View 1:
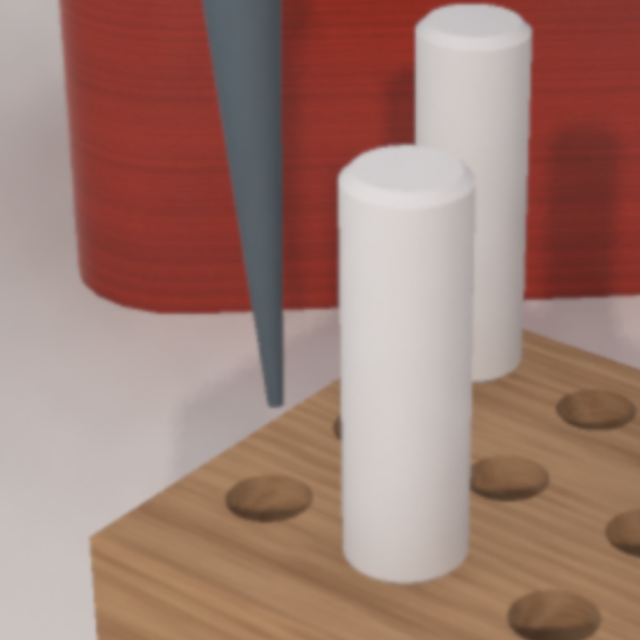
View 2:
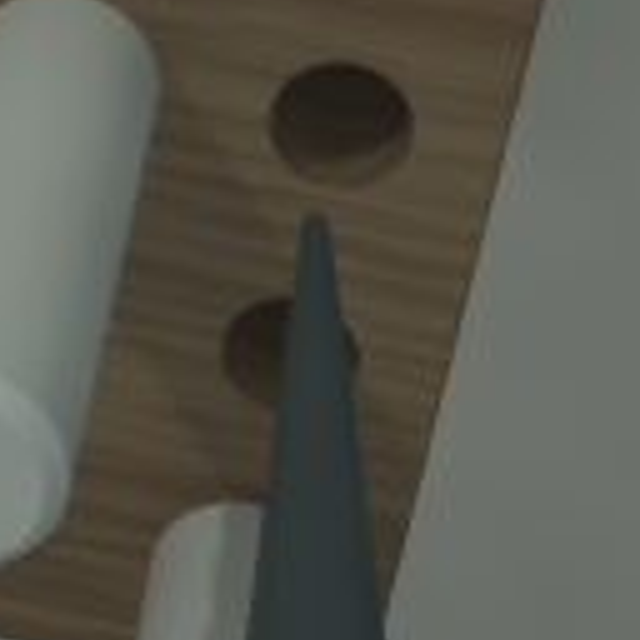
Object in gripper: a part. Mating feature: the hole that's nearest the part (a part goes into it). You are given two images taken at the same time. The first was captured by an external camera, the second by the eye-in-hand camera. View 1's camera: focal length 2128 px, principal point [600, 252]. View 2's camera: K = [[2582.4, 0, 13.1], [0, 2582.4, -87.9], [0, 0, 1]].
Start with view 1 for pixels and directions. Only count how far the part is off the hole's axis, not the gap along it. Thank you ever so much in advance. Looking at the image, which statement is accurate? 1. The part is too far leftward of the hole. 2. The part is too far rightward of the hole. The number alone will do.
2
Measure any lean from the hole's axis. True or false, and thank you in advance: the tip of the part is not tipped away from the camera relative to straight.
True
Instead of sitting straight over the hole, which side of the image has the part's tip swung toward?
Right
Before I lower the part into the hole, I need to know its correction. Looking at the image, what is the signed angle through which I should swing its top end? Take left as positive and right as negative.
-3°
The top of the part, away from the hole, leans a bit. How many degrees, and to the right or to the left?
3° to the left
